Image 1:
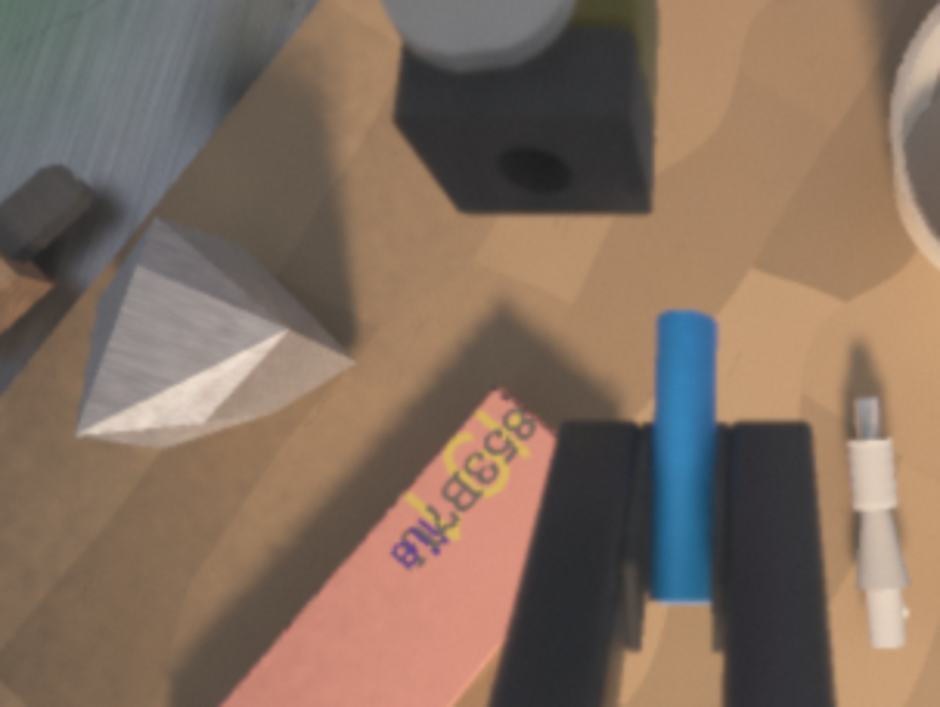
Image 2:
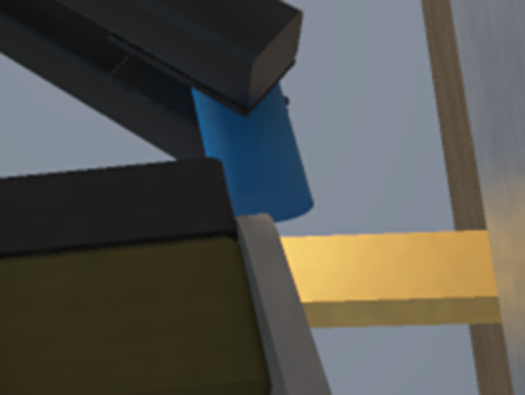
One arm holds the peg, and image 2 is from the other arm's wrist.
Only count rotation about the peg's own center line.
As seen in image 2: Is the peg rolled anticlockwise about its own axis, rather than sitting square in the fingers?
no

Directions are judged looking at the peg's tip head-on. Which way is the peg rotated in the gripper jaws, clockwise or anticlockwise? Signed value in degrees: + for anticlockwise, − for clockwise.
-6
